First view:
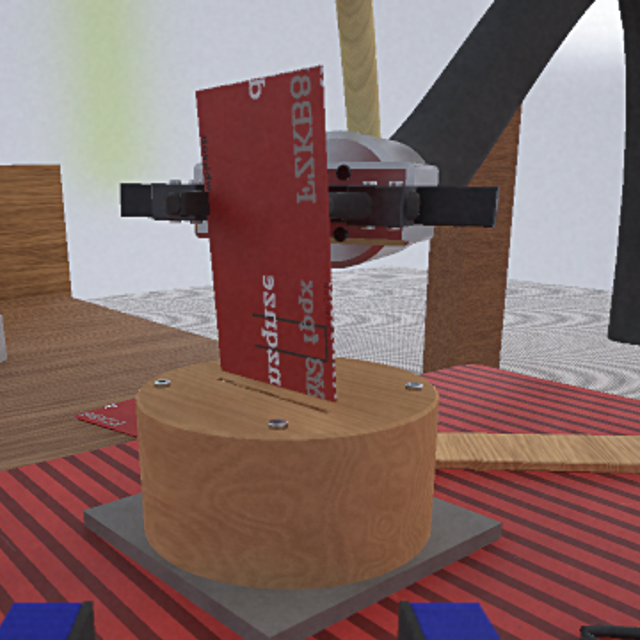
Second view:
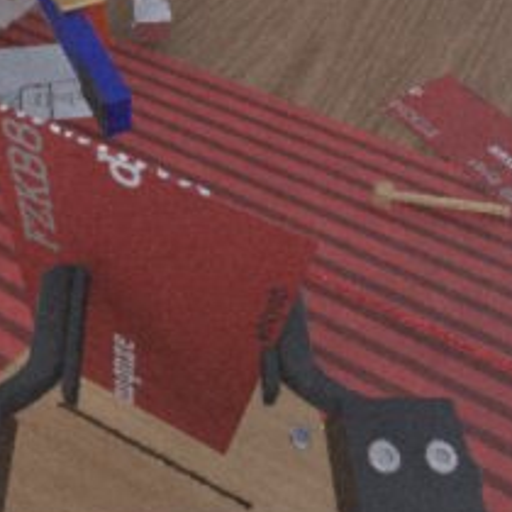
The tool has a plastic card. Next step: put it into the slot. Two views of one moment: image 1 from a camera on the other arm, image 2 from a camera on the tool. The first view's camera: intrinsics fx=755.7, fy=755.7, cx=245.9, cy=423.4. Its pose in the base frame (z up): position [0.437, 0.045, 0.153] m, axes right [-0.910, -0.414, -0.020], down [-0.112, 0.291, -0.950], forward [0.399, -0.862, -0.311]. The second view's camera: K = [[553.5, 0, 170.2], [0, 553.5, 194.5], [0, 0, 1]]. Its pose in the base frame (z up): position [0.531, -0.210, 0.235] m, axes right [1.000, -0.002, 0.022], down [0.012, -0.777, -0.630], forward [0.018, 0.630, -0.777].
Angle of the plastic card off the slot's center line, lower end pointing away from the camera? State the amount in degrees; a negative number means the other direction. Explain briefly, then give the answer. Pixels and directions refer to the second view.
If it were straight, the plastic card would be seen about 19° from end-on
It's seen about 21° from end-on
Its top leans 21 - 19 = 2° away from the camera, so its lower end points toward the camera
Final answer: -2

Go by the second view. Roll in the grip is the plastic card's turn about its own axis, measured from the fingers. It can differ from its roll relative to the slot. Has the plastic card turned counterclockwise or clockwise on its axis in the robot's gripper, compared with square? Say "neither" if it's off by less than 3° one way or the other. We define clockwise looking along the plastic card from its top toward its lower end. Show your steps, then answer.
Across its lower end, its midline runs from [45, 354] to [220, 452]
Square in the fingers, that would run from [27, 398] to [228, 403]
So it's rolled about 28° clockwise
Final answer: Clockwise

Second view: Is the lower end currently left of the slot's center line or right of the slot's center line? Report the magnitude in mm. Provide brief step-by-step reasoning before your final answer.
Lower end at [128, 401], slot at [150, 451]
Gap along the axis ≈ 6.3 mm
Pushed straight in, it lands at [129, 409]
Its miss has a component of 17.8 px left
Scale that way ≈ 3.91 px/mm
Offset = 17.8 / 3.91 = 4.6 mm
Final answer: Left, 4.6 mm

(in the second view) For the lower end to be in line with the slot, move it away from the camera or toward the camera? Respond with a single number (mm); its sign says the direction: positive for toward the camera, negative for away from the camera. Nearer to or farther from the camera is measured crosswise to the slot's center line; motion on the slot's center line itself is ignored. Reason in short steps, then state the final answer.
The second view: lower end at [128, 401], slot at [150, 451]
The first view: lower end at [273, 385], slot at [270, 394]
Let g be the gap along the axis, d the offset away from the second view's camera, and s the offset to the right in the second view
s ≈ -4.6 mm
In the second view it looks 11.9 mm out along the axis: 0.24 g + 0.97 d + 0.06 s = 11.9
In the first view it looks 2.8 mm out along the axis: 0.96 g - 0.26 d + 0.08 s = 2.8
Solving: g = 6.3 mm, d = 11.0 mm
Final answer: 11.0

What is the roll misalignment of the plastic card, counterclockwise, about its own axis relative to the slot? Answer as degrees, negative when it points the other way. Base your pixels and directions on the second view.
-1

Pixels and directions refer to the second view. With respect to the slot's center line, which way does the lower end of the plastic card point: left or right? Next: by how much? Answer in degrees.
Left, 3°
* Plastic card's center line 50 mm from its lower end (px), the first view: [262, 217]
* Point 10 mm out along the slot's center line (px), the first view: [269, 364]
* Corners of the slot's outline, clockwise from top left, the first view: [220, 379], [223, 378], [328, 411], [325, 412]
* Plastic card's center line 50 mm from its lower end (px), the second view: [131, 297]
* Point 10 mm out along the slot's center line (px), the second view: [150, 440]
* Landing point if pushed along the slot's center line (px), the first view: [274, 404]

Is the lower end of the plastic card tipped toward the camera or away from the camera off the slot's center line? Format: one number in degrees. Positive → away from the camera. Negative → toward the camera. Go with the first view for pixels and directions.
1
